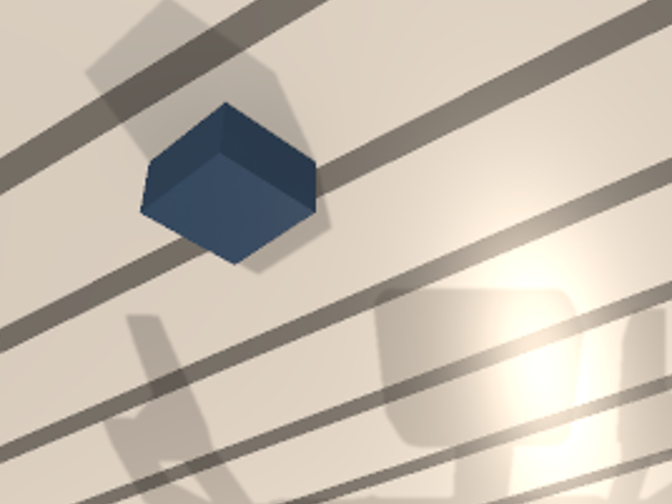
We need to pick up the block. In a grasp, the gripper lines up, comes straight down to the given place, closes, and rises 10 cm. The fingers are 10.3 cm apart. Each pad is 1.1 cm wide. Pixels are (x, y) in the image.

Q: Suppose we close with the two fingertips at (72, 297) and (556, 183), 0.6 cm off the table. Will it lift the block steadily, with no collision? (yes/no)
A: no
